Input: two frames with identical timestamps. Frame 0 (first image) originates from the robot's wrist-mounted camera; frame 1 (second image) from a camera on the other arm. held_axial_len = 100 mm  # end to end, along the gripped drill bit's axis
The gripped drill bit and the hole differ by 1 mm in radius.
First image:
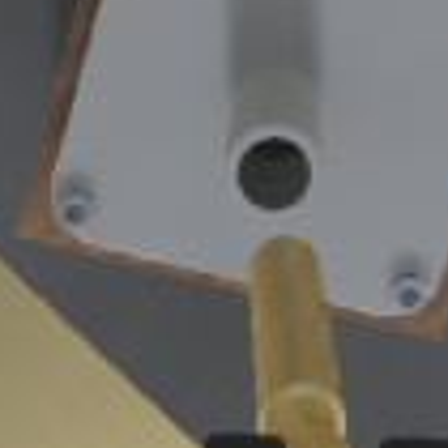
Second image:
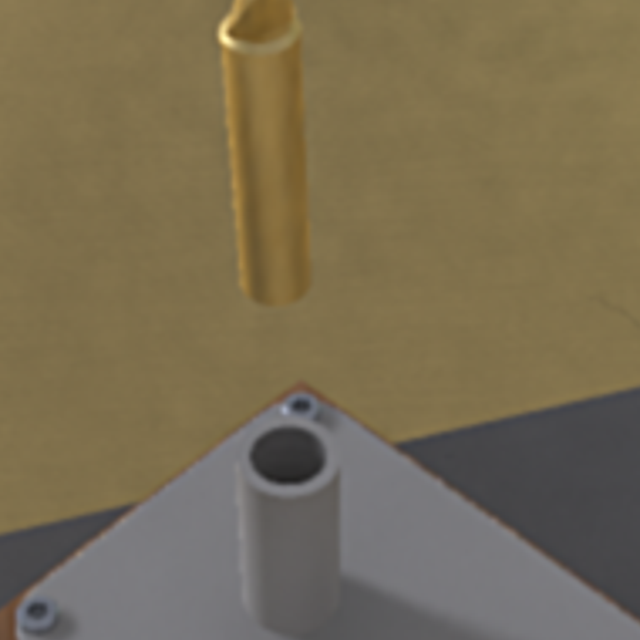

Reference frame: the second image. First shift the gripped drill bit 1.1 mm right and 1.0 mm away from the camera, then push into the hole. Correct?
No. Swing the gripped drill bit's tail end 2.2° away from the camera, pivoting on its leading end. Then make that move, and push it straight in.
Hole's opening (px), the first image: (274, 174)
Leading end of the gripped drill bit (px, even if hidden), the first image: (283, 267)
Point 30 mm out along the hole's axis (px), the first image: (273, 246)
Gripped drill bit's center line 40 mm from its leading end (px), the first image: (300, 408)
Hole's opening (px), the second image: (288, 455)
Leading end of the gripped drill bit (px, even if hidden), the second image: (276, 285)
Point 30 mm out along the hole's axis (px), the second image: (285, 314)
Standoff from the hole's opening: 36.6 mm
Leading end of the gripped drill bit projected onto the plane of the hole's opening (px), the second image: (280, 461)
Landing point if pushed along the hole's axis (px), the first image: (283, 176)
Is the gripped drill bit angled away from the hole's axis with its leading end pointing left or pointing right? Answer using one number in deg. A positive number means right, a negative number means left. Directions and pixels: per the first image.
-2.6
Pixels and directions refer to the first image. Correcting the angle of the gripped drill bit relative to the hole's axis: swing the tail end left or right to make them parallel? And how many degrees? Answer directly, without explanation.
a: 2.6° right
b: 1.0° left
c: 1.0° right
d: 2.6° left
d
